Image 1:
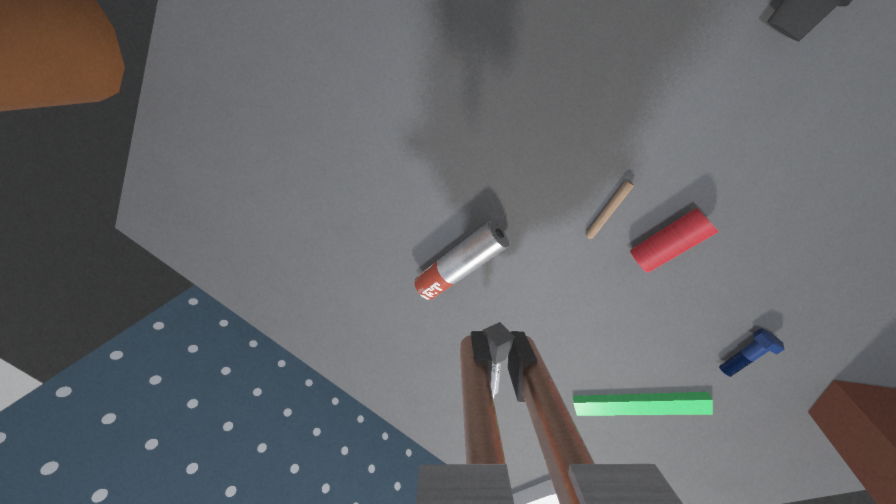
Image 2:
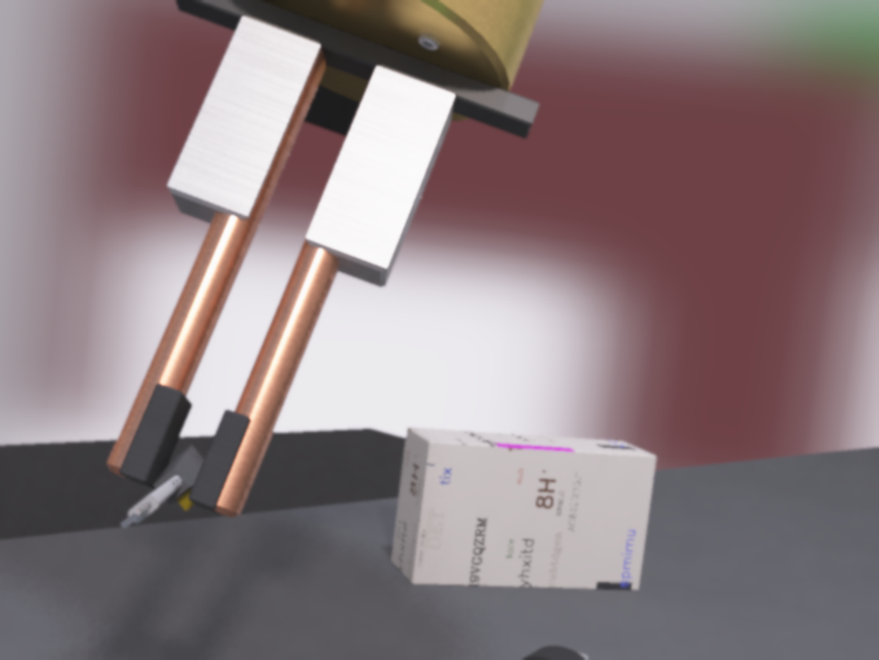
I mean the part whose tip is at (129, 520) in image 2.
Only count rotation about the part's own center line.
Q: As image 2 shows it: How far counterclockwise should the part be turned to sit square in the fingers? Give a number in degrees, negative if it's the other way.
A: 30.5
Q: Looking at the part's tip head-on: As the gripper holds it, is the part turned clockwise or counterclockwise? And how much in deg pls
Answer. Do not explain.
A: clockwise, 30.5°
